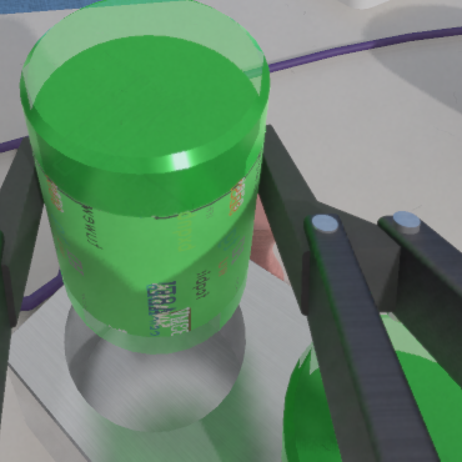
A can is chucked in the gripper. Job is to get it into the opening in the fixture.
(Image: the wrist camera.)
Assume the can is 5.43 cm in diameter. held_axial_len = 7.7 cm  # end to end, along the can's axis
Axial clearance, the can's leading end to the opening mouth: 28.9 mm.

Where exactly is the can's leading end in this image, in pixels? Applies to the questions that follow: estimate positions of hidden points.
(153, 255)
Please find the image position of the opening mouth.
(153, 327)
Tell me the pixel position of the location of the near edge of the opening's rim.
(166, 431)
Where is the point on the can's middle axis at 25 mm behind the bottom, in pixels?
(150, 204)
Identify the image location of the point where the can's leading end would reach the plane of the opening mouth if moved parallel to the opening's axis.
(161, 315)
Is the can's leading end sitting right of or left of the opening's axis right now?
right
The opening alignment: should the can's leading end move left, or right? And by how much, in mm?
3.0 mm left
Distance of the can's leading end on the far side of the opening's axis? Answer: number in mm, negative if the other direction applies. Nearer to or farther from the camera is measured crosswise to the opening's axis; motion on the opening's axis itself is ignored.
3.2
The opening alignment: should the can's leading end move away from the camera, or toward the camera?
toward
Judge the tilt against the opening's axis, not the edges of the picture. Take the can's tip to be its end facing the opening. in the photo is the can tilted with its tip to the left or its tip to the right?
left
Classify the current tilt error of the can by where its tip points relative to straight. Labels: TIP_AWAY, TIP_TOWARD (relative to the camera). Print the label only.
TIP_AWAY
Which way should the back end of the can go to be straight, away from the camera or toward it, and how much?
Away from the camera, 7.9 degrees.
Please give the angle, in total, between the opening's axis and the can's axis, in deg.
8.2
